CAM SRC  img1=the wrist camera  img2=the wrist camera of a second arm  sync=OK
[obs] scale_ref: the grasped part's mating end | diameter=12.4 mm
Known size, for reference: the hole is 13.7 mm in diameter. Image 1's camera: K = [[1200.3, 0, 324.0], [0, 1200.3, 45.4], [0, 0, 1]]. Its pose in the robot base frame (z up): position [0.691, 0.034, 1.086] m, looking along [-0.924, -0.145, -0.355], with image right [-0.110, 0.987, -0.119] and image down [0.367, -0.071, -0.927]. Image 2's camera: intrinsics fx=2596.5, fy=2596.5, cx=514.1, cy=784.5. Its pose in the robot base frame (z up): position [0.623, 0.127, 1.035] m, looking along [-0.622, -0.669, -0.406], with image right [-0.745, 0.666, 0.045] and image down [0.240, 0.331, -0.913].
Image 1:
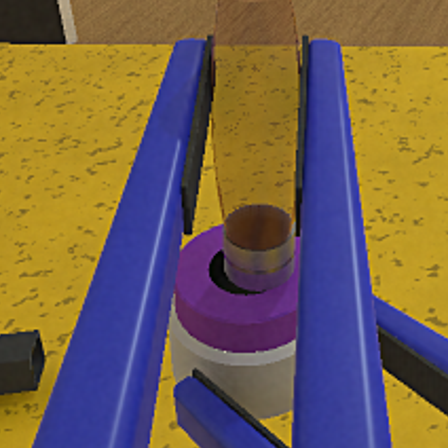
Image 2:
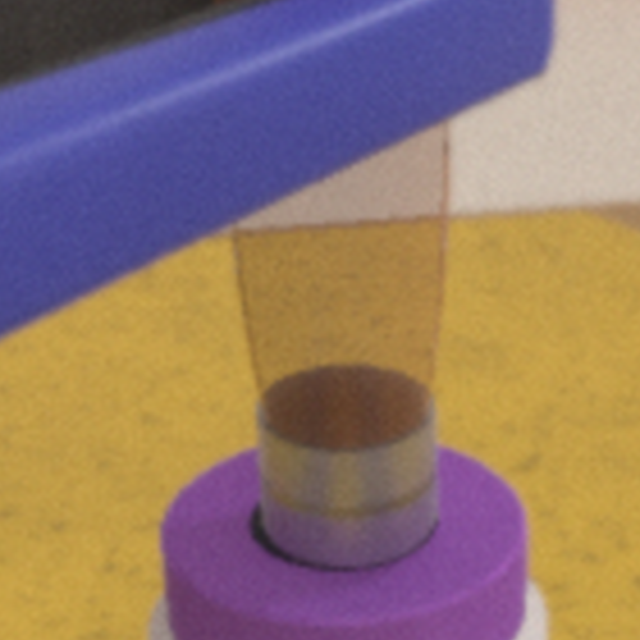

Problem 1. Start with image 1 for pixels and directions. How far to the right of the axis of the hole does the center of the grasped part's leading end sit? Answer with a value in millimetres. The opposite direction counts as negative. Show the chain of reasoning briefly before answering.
Tip at [259, 267], hole at [247, 267]
Gap along the axis ≈ 1.5 mm
Pushed straight in, it lands at [259, 273]
Its miss has a component of 12.2 px right
Scale that way ≈ 5.68 px/mm
Offset = 12.2 / 5.68 = 2.1 mm
So: 2.1

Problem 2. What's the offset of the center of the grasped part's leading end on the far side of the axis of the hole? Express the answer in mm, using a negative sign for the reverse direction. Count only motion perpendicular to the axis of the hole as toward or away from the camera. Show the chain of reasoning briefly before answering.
Image 1: tip at [259, 267], hole at [247, 267]
Image 2: tip at [349, 521], hole at [343, 520]
Let g be the gap along the axis, d the offset away from image 1's camera, and s the offset to the right in image 1
s ≈ 2.1 mm
In image 1 it looks -0.1 mm out along the axis: 0.74 g + 0.68 d = -0.1
In image 2 it looks 0.4 mm across the axis (right is positive): 0.68 d + 0.73 s = 0.4
Solving: g = 1.4 mm, d = -1.7 mm
So: -1.7
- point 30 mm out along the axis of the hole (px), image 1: [241, 130]
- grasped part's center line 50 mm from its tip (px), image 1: [255, 23]
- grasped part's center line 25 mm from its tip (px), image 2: [338, 194]
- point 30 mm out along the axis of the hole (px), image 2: [325, 125]
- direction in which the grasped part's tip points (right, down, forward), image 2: [-0.01, 0.79, 0.61]
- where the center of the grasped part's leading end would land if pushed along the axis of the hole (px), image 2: [350, 539]

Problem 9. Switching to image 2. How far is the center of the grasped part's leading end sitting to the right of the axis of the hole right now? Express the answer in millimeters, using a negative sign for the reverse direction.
0.4
